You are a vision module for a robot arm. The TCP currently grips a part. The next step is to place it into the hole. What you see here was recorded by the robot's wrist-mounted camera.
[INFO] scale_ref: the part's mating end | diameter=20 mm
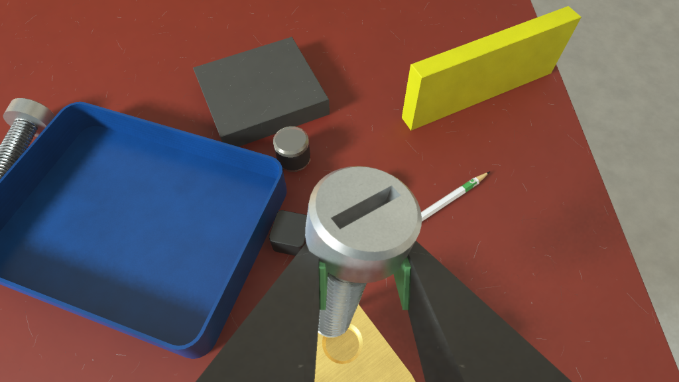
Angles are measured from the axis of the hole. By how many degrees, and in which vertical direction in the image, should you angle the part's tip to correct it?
7° up

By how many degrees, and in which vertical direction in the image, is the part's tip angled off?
7° down

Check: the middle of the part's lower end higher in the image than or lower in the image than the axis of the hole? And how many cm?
higher, 0.01 cm

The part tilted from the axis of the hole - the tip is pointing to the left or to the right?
left

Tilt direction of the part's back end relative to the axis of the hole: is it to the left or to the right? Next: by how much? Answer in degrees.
right, 9°

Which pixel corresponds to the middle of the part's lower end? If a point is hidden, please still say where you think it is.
(330, 319)

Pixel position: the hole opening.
(342, 342)

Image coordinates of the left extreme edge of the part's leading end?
(312, 318)

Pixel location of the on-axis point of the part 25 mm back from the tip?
(337, 298)

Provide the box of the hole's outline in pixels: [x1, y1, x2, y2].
[325, 325, 359, 360]

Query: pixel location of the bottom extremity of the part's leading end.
(330, 336)

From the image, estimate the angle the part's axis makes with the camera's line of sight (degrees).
22°

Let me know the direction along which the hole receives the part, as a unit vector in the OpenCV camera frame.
[0.01, 0.51, 0.86]

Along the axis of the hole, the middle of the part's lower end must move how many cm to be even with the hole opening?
Can't tell exactly when looking along the axis: probably 3.30 to 6.20 cm. A look from the side would settle it.

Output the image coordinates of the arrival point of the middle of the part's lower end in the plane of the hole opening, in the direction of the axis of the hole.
(333, 342)

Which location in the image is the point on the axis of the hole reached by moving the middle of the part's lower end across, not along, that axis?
(341, 319)

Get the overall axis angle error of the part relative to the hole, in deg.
11°
